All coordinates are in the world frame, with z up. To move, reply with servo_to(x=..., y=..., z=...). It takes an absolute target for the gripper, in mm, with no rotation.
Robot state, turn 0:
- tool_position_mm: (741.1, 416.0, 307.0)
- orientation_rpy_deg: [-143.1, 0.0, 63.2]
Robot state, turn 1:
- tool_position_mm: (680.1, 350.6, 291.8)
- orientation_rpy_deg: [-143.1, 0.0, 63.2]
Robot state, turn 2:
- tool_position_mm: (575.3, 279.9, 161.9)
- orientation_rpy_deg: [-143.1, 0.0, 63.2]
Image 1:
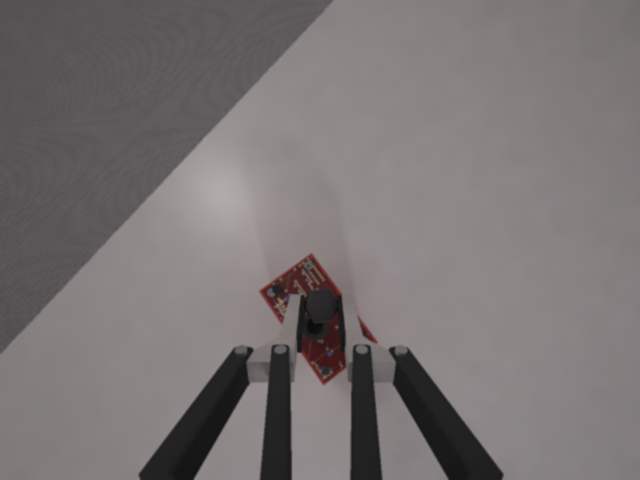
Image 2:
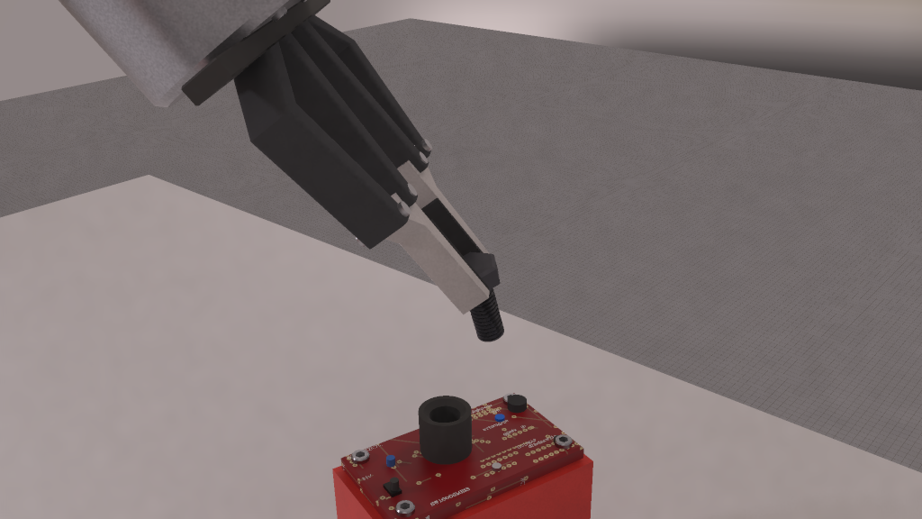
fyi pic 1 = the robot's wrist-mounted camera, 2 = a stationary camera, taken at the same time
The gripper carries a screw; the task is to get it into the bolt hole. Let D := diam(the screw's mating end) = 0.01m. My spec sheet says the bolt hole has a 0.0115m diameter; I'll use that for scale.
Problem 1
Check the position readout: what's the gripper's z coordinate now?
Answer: 161.9 mm
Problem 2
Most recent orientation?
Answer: [-143.1, 0.0, 63.2]
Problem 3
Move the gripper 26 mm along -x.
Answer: servo_to(x=549.3, y=279.9, z=161.9)
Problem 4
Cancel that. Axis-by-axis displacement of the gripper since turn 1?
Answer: (-104.8, -70.7, -129.9)
